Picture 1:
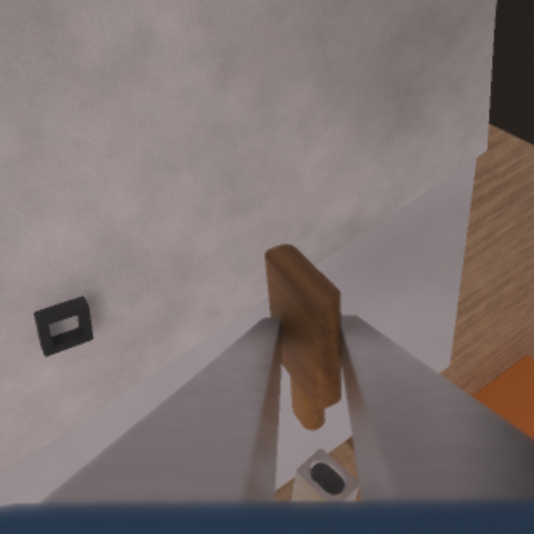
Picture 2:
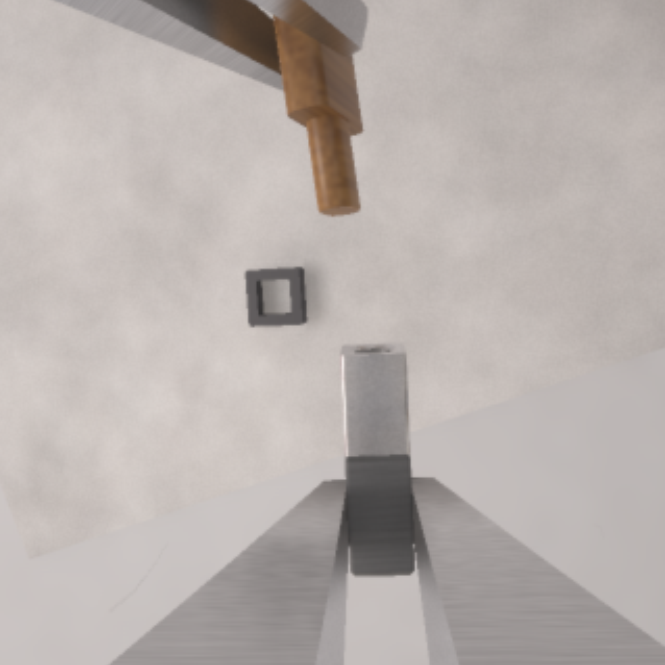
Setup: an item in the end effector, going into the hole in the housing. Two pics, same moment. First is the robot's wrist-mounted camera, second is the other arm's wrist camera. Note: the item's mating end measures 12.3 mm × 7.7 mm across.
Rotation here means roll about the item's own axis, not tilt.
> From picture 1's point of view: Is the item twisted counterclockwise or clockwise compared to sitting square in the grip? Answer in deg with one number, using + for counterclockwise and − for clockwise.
29
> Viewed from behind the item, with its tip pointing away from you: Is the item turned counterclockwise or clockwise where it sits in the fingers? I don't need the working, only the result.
counterclockwise
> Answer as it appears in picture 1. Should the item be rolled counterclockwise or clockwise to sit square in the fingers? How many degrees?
clockwise, 29°
